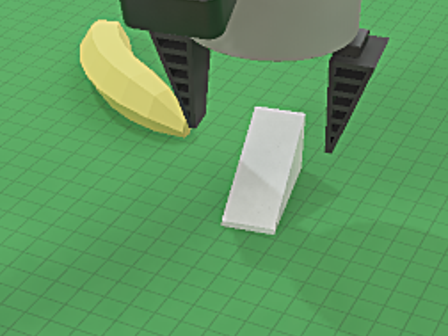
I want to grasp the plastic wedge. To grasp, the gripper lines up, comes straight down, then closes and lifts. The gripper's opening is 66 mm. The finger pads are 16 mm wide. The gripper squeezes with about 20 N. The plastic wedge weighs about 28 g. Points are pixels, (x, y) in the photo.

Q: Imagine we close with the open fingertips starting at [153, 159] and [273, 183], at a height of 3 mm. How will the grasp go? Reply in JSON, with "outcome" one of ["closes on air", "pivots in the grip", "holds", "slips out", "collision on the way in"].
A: {"outcome": "collision on the way in"}
